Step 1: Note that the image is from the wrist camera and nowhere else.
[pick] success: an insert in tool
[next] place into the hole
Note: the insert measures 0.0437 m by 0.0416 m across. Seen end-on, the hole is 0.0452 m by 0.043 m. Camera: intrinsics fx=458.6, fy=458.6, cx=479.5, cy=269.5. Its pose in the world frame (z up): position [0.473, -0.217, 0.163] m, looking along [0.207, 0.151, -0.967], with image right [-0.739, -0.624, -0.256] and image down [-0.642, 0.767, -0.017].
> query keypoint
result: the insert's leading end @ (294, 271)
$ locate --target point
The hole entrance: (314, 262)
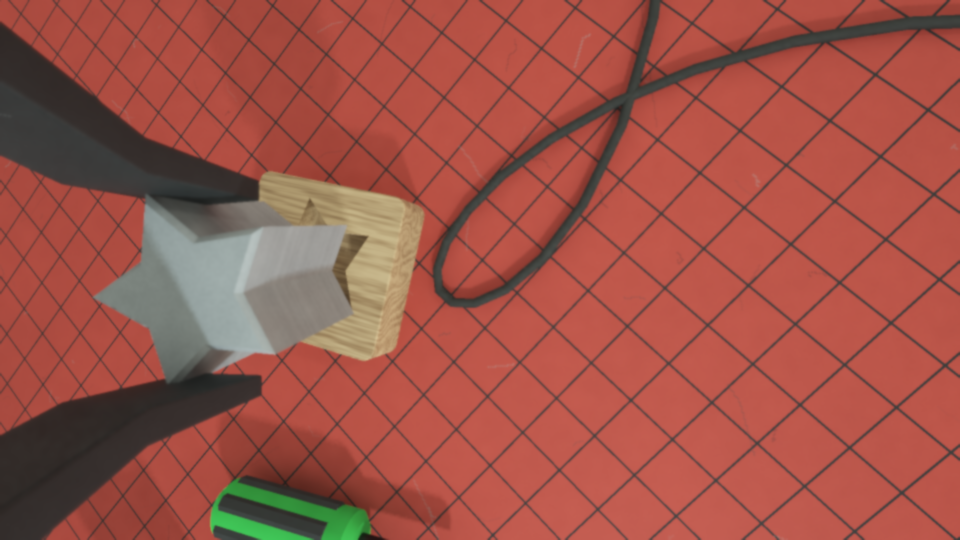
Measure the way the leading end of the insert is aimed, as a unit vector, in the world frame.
[0.19, 0.00, -0.98]

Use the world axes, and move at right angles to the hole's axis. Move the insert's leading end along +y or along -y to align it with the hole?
+y

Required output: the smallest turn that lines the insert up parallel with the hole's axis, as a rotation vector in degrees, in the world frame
[0, 11, 0]

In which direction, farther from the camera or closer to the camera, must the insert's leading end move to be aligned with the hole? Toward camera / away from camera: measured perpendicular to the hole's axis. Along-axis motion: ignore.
Farther

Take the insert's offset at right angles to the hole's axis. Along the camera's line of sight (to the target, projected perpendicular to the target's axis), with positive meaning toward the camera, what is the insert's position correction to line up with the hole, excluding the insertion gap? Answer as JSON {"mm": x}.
{"mm": -8.1}

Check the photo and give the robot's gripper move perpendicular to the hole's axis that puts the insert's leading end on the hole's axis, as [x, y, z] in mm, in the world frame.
[8.4, 2.5, 0.0]

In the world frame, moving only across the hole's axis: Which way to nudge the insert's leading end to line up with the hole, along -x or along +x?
+x

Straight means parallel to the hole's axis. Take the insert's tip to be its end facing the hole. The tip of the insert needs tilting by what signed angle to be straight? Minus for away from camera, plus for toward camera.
+8°

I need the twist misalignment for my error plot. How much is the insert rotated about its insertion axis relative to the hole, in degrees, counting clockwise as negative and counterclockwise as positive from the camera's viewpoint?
15°

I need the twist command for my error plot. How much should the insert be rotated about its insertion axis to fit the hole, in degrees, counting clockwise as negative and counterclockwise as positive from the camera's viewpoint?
-15°

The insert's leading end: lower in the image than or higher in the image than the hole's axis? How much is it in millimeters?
Lower, 3.2 mm

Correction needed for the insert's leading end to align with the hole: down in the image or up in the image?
Up
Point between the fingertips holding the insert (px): (223, 288)
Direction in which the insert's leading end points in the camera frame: [0.11, -0.11, 0.99]
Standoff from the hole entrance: 21.5 mm
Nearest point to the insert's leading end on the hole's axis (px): (272, 260)
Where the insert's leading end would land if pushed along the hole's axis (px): (333, 272)
